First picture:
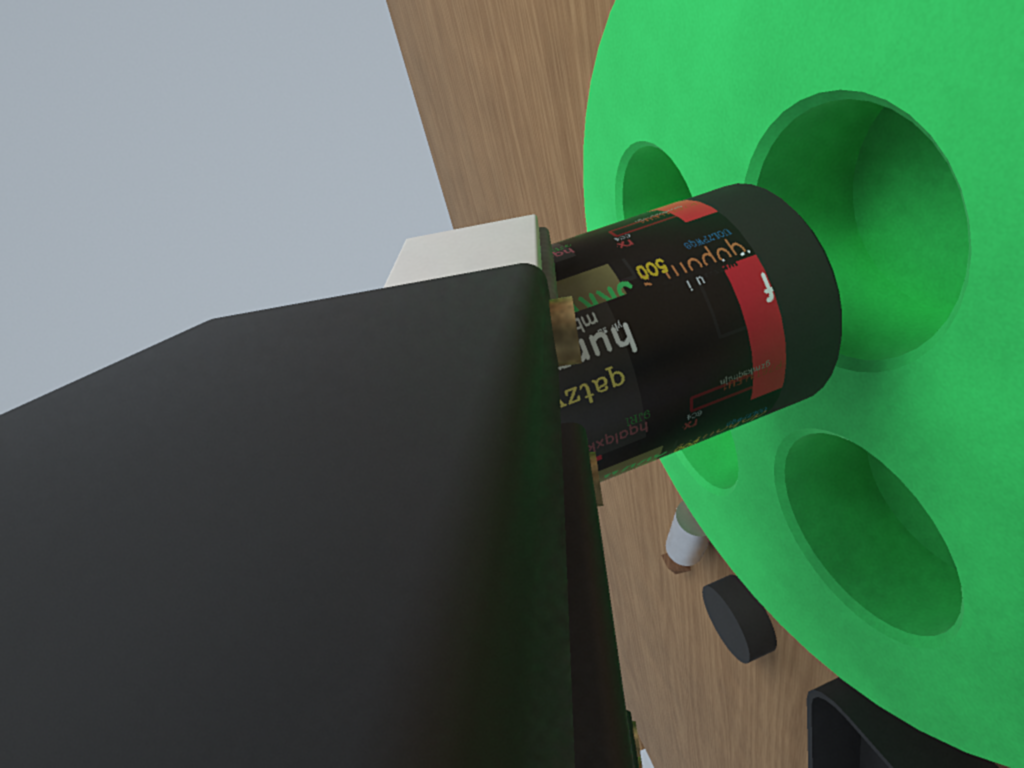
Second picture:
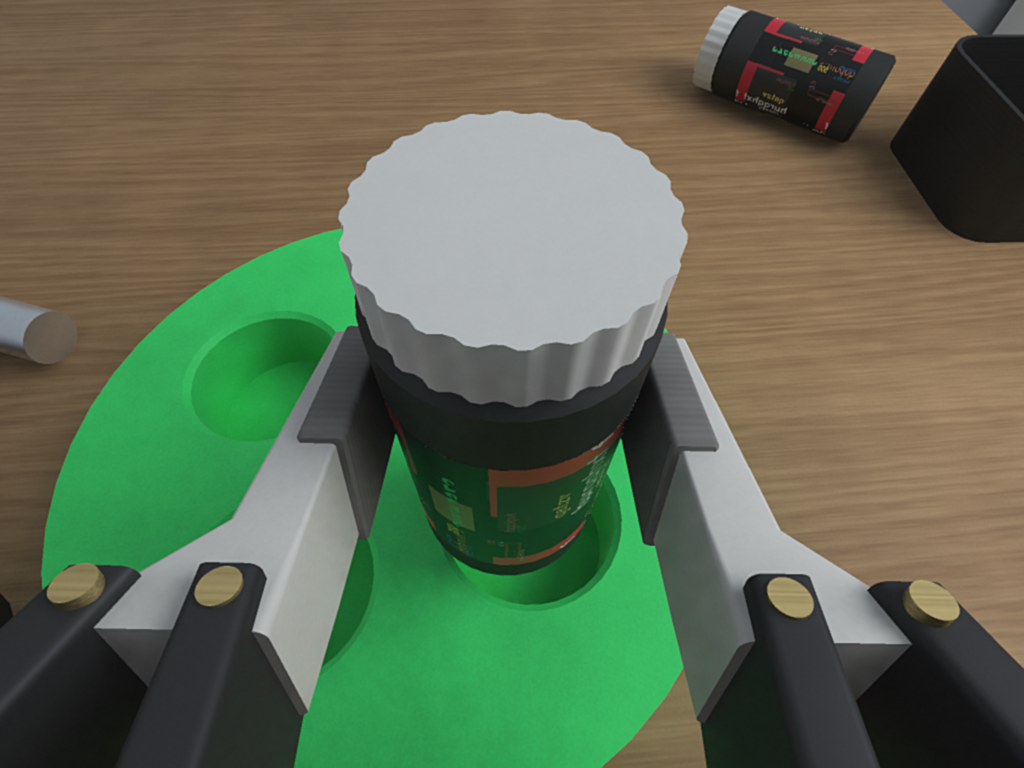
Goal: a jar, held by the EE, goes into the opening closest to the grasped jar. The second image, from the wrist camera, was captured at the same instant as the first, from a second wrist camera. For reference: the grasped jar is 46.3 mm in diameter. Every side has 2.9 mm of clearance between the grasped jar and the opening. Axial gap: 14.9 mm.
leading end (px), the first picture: (760, 294)
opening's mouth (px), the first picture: (830, 242)
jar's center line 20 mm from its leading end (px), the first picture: (674, 326)
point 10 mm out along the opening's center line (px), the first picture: (787, 258)
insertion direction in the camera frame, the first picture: [0.93, -0.34, 0.13]
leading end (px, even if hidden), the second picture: (507, 492)
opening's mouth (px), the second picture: (529, 512)
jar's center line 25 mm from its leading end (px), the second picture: (508, 454)
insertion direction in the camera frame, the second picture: [-0.02, 0.53, 0.85]
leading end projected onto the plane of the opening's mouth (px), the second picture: (506, 510)
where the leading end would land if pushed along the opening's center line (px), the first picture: (822, 271)
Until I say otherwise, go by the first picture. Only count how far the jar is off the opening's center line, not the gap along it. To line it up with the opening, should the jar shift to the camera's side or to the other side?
the camera's side
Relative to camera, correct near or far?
Near
